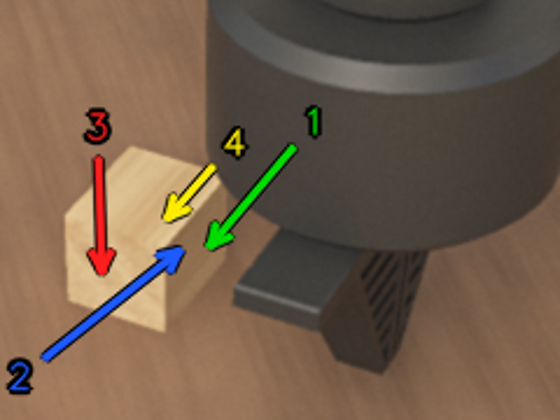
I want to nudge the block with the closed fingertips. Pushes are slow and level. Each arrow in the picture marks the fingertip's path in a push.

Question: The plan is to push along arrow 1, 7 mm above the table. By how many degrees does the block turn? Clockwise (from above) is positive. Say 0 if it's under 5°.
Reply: 25
